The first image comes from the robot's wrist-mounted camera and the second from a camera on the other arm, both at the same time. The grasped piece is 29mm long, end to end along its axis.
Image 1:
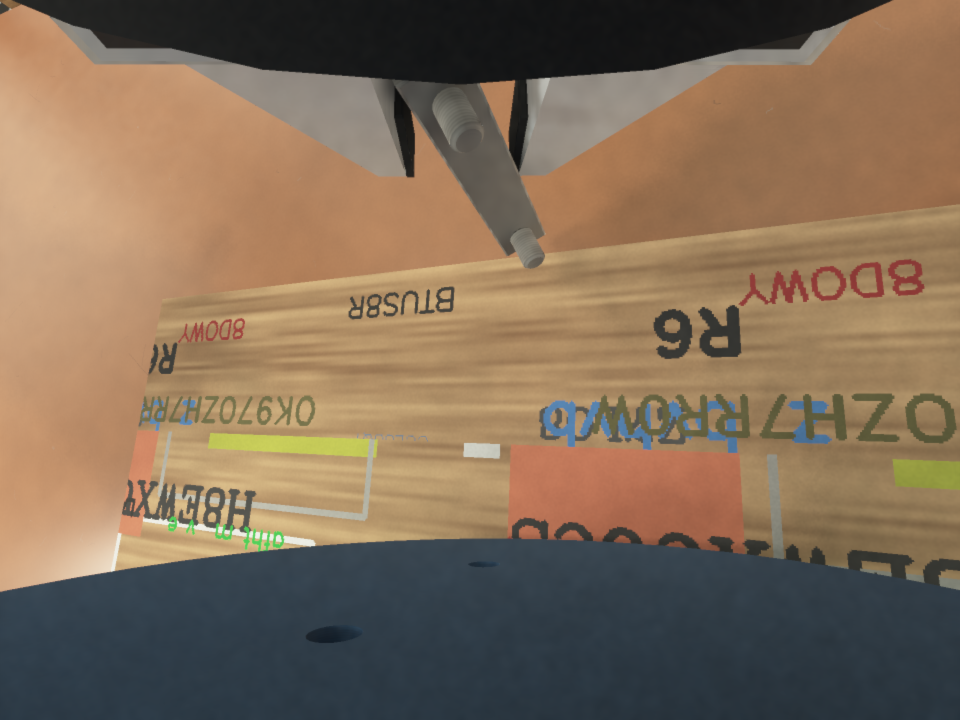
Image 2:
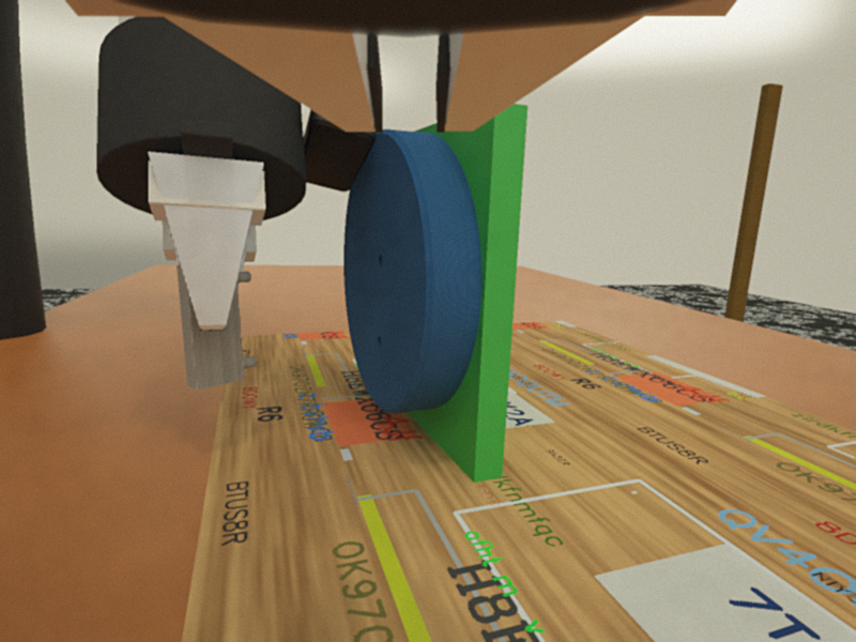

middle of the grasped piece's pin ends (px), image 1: (509, 215)
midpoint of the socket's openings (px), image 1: (429, 589)
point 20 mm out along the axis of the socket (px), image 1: (431, 438)
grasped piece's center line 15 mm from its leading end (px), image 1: (475, 151)
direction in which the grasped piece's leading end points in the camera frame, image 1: [0.38, 0.86, -0.35]
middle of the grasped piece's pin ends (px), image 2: (252, 319)
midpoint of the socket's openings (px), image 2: (380, 301)
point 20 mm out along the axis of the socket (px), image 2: (338, 303)
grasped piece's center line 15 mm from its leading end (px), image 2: (219, 323)
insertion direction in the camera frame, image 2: [0.92, -0.05, 0.38]
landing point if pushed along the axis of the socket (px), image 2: (373, 313)
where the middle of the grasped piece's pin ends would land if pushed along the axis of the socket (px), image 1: (519, 583)
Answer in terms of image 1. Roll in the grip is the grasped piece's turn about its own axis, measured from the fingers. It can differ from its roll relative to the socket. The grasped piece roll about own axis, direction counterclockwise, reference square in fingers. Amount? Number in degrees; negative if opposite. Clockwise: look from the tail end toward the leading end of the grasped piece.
-22
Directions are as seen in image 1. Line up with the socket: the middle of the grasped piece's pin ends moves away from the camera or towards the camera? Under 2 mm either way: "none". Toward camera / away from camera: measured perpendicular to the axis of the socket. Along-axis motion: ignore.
towards
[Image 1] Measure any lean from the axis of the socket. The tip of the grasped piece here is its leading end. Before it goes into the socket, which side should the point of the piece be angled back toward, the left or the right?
It should be angled back toward the left.
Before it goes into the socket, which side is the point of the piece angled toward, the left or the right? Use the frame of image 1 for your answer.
It's angled toward the right.
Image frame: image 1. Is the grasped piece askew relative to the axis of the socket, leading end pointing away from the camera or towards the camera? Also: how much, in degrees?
9 deg towards
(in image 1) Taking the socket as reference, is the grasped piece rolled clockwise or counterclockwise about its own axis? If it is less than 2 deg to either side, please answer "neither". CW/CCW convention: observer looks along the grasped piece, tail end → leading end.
counterclockwise
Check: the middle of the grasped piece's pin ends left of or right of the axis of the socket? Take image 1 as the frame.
right
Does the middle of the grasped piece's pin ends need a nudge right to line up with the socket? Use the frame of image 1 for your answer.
no
